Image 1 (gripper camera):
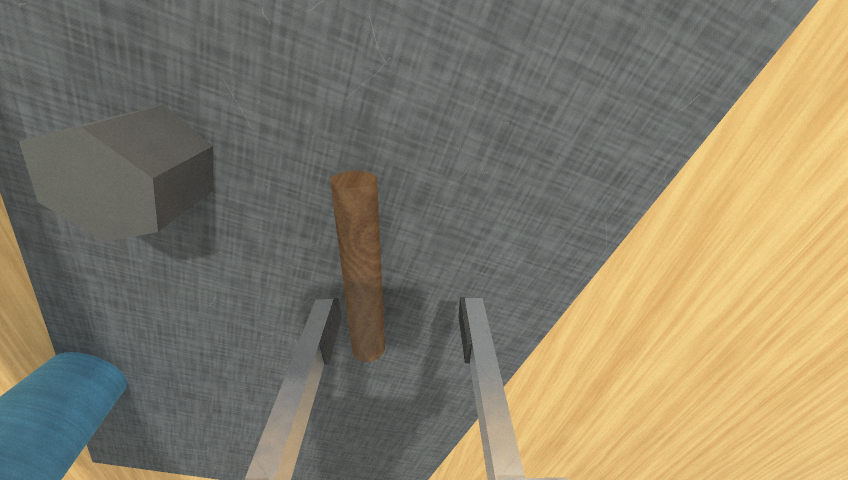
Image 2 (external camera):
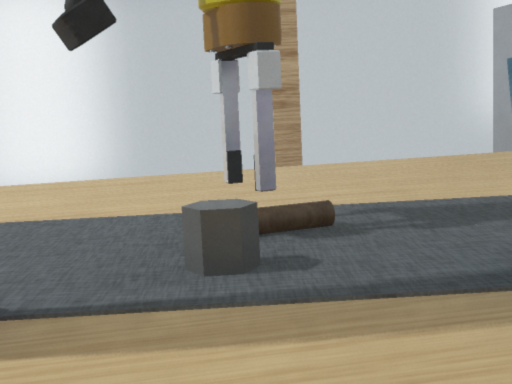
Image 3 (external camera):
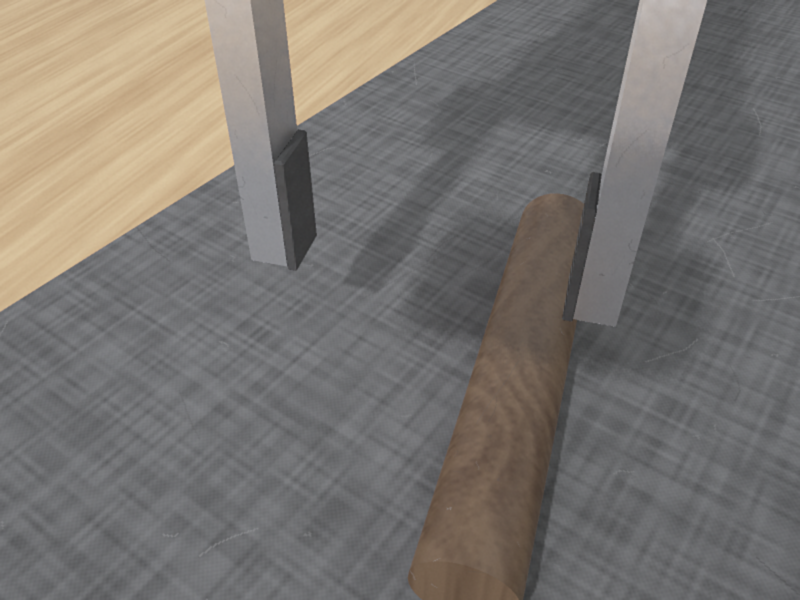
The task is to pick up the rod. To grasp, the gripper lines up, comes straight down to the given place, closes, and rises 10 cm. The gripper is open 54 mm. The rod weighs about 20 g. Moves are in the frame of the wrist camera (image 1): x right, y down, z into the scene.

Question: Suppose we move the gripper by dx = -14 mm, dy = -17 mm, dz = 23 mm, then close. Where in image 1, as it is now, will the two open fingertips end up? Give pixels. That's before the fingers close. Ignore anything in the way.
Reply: (325, 266) and (428, 265)

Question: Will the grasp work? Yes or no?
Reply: Yes

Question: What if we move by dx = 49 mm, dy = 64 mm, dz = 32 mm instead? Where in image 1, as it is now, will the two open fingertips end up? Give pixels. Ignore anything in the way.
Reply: (444, 412) and (541, 411)

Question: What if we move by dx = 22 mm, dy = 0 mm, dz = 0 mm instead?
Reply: (388, 307) and (506, 306)

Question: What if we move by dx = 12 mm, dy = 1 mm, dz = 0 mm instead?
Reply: (366, 309) and (484, 308)

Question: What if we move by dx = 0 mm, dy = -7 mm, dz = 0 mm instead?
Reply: (340, 291) and (459, 290)

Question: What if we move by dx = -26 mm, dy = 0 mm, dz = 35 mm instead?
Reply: (310, 294) and (406, 293)

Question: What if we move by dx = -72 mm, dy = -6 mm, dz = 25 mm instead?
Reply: (217, 286) and (319, 285)
